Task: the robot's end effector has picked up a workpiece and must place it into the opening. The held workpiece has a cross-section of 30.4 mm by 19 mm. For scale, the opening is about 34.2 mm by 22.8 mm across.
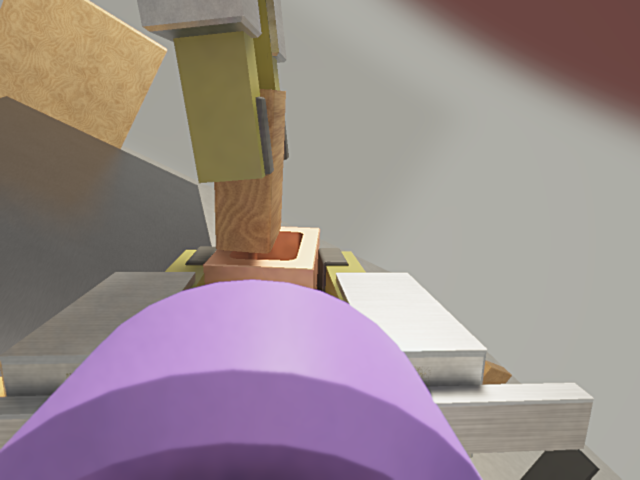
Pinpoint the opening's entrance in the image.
[269, 243]
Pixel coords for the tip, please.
[251, 237]
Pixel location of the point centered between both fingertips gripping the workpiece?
[251, 167]
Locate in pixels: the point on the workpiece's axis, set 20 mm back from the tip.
[251, 184]
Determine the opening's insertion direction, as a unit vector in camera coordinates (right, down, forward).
[-0.03, 0.95, 0.30]
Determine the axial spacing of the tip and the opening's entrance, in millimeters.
1.0 mm
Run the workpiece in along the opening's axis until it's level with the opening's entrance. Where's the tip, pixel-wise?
[251, 239]
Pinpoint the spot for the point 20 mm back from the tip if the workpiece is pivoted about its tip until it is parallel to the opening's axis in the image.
[249, 184]
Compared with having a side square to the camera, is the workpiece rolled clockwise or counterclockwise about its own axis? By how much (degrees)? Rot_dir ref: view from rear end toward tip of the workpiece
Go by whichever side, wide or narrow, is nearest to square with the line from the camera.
clockwise, 11.6°
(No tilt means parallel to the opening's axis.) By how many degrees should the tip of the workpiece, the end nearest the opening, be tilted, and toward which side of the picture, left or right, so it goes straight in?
1.9° to the right
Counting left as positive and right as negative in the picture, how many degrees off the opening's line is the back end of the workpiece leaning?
-1.9°
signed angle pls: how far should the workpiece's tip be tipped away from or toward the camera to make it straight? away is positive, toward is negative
-2.4°
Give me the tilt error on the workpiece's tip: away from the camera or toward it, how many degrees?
Away from the camera, 2.4°
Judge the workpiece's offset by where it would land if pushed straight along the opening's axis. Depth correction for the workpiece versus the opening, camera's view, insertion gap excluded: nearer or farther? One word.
nearer
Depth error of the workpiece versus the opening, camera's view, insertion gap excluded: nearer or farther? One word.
farther
